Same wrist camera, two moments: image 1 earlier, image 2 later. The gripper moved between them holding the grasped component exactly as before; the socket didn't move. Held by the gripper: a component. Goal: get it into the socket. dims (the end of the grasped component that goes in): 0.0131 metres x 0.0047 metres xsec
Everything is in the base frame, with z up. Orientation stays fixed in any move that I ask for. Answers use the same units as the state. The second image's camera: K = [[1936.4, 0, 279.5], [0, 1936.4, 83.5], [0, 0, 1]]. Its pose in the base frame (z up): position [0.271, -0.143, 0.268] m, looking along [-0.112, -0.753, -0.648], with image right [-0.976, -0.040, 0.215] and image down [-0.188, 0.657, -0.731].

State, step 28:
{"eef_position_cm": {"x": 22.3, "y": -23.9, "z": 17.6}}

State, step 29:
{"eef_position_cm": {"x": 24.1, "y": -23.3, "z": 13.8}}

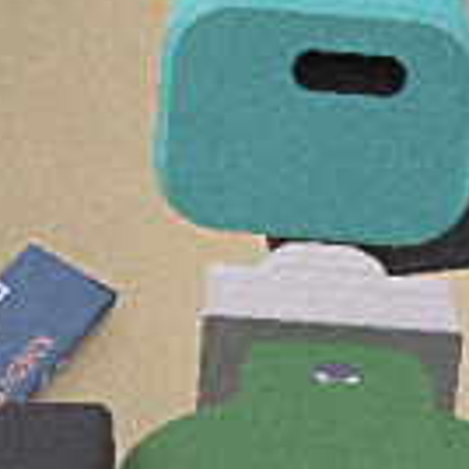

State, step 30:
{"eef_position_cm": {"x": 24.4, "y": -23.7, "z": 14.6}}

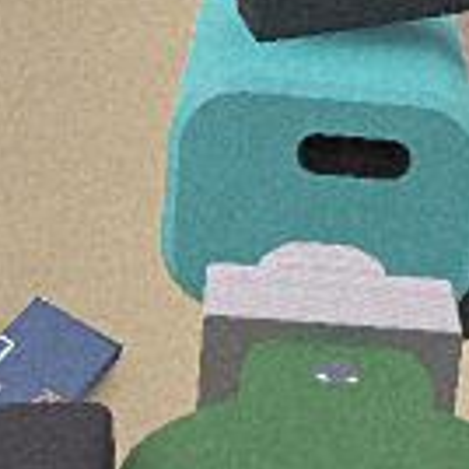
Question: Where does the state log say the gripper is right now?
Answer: {"x": 24.4, "y": -23.7, "z": 14.6}

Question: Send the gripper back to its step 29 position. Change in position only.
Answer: {"x": -0.3, "y": 0.4, "z": -0.8}

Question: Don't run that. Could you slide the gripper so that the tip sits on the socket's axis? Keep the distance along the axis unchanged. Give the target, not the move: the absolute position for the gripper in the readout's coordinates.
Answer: {"x": 24.1, "y": -23.8, "z": 14.9}
